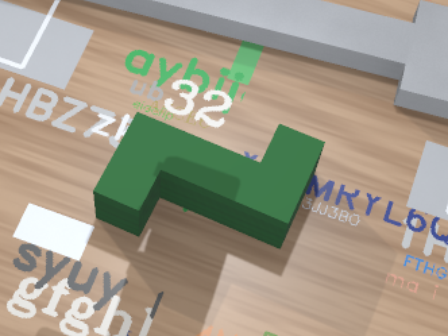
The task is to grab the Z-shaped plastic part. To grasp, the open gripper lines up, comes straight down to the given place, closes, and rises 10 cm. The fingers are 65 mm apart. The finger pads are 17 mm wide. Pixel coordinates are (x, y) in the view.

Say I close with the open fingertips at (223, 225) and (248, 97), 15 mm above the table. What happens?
It's held firmly, and lifts cleanly.
